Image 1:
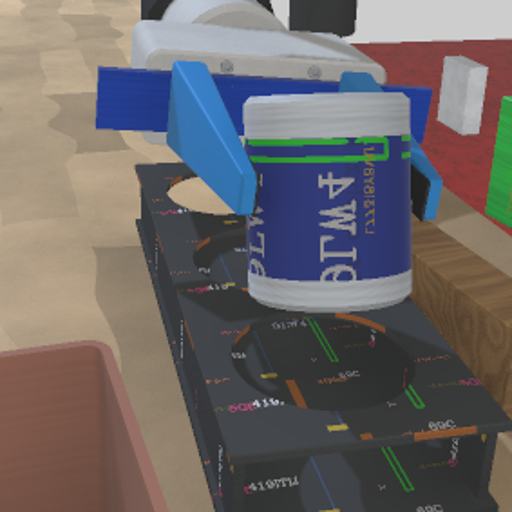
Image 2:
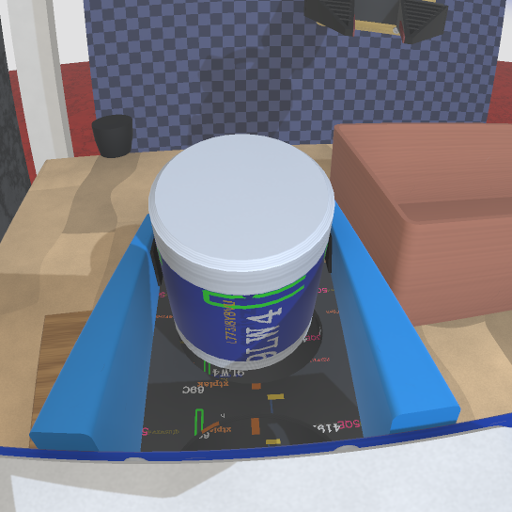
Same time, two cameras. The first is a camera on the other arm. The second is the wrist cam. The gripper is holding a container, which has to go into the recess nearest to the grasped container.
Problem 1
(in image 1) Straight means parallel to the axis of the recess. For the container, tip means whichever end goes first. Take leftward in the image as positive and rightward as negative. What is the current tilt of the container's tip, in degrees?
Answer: -5°
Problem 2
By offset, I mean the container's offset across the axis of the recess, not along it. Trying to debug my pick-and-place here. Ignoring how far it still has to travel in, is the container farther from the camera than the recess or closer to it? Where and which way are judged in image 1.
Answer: Farther
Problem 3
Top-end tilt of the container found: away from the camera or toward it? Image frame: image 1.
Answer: The top end is tilted 16° away from the camera.
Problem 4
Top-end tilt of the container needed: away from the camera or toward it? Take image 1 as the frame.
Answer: The top end needs tilting 16° toward the camera.
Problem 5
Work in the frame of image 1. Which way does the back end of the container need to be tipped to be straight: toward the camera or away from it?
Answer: The back end needs to be tipped toward the camera.
